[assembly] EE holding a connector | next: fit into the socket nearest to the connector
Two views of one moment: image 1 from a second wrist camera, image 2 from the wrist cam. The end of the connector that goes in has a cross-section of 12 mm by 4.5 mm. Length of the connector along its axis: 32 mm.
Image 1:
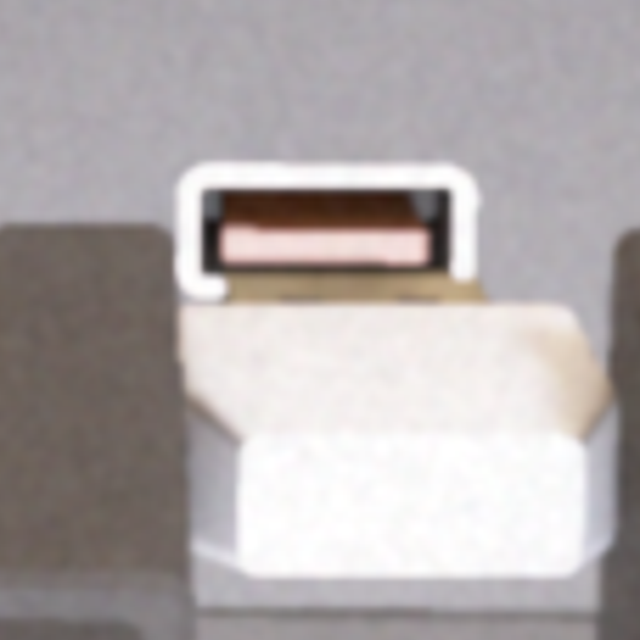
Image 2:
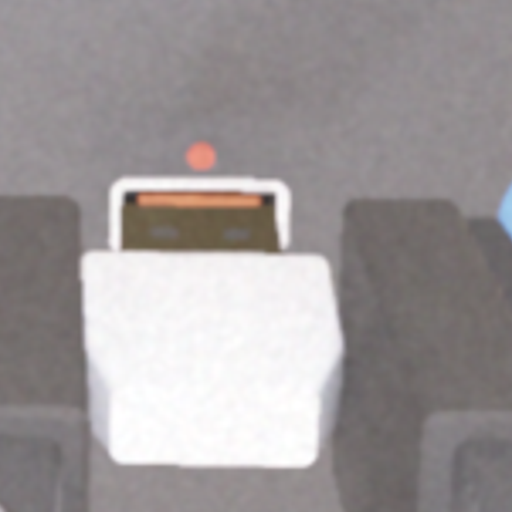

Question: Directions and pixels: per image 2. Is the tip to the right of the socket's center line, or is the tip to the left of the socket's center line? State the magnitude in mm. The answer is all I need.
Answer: 0.3 mm left
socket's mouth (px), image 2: (199, 218)
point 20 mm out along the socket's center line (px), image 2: (212, 312)
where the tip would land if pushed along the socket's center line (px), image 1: (338, 273)
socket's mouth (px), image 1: (326, 232)
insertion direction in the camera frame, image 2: [0.03, -0.32, 0.95]
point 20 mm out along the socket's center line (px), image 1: (352, 353)
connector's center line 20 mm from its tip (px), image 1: (386, 430)
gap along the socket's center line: 8.4 mm
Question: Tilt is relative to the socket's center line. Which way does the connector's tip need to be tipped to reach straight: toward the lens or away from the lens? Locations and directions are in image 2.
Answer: Away from the lens, by 3°.
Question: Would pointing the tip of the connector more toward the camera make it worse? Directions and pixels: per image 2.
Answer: Yes
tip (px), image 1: (349, 322)
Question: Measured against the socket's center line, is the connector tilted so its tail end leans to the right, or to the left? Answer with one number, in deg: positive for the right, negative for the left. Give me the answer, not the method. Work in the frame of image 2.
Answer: -1
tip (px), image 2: (196, 230)
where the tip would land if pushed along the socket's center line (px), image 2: (191, 194)
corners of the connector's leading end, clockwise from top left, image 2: (118, 202), (277, 204), (274, 258), (117, 256)
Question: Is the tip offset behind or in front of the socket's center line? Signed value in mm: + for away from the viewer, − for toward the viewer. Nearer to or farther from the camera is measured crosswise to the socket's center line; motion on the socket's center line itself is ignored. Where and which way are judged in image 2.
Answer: -2.1
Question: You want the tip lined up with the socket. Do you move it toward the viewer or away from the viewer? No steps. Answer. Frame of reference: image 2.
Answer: away
